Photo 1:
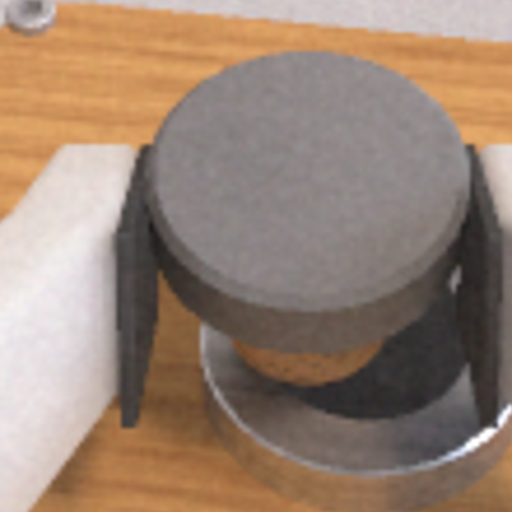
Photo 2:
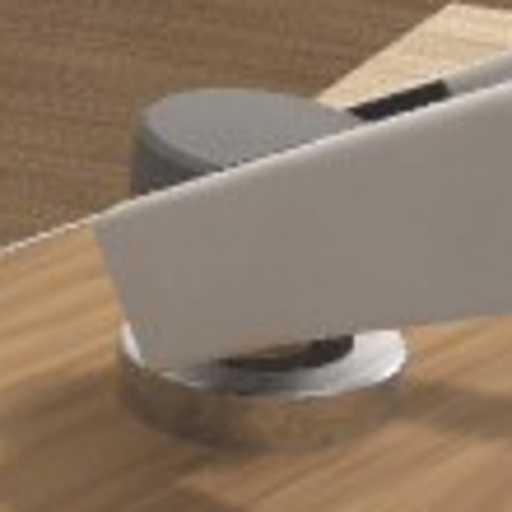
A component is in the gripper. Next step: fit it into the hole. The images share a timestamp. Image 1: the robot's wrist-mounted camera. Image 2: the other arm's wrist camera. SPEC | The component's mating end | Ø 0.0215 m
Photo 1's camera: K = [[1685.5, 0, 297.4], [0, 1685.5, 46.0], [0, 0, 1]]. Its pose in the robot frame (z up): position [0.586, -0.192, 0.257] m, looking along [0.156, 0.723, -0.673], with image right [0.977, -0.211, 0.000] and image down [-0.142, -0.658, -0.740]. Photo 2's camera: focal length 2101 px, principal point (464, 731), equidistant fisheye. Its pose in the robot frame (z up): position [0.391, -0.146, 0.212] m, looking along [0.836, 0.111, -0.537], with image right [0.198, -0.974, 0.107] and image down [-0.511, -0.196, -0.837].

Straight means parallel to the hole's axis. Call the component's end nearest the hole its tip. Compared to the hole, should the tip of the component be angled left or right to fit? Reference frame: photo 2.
Right.
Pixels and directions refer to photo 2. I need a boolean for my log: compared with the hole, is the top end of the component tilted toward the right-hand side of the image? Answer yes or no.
yes
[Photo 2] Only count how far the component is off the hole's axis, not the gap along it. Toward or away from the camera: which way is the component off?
Toward the camera
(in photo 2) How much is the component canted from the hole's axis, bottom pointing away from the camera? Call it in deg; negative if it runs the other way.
3
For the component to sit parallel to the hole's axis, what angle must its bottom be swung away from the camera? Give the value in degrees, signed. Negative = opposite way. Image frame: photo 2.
-3
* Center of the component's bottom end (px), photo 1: (307, 310)
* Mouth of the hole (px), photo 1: (365, 331)
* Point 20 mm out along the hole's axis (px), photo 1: (371, 200)
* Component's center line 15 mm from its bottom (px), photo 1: (307, 224)
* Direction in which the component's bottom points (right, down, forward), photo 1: [0.00, 0.67, 0.75]
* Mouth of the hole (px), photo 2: (262, 335)
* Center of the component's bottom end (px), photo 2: (237, 325)
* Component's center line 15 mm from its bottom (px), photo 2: (258, 207)
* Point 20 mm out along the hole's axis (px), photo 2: (274, 175)
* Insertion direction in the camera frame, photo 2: [-0.11, 0.84, 0.54]
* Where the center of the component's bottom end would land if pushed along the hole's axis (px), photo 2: (236, 350)
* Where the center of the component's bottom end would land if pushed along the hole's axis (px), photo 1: (307, 329)
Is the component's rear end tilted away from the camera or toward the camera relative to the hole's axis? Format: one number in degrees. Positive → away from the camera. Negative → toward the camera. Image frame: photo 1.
-6
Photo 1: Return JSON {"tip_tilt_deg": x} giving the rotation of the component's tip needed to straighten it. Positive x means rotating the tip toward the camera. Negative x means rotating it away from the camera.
{"tip_tilt_deg": 6}
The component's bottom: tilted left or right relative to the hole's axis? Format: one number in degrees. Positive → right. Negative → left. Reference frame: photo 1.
0
